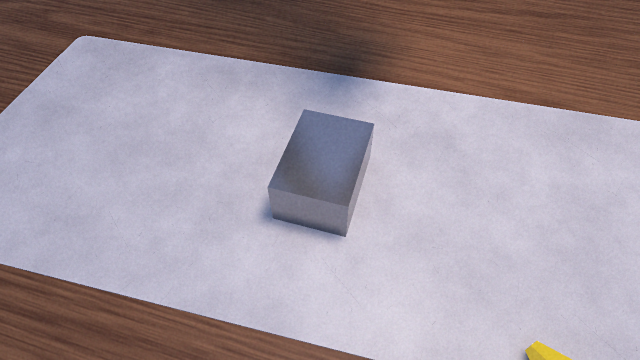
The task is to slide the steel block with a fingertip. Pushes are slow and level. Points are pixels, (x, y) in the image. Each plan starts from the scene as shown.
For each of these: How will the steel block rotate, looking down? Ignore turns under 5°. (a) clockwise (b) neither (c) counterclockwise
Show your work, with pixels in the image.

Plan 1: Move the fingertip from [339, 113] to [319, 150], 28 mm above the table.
Center of mass: [324, 170]
Looking along the push, its line passes 8 mm right of the center of mass.
Pushing on the right turns it counterclockwise.
Answer: c

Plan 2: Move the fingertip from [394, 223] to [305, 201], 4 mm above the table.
Center of mass: [324, 170]
Looking along the push, its line passes 22 mm left of the center of mass.
Pushing on the left turns it clockwise.
Answer: a

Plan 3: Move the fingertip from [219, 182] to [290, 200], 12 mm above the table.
Center of mass: [324, 170]
Looking along the push, its line passes 29 mm right of the center of mass.
Pushing on the right turns it counterclockwise.
Answer: c

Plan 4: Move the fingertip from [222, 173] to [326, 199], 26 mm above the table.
Center of mass: [324, 170]
Looking along the push, its line passes 29 mm right of the center of mass.
Pushing on the right turns it counterclockwise.
Answer: c

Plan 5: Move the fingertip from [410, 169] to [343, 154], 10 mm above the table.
Center of mass: [324, 170]
Looking along the push, its line passes 30 mm right of the center of mass.
Pushing on the right turns it counterclockwise.
Answer: c
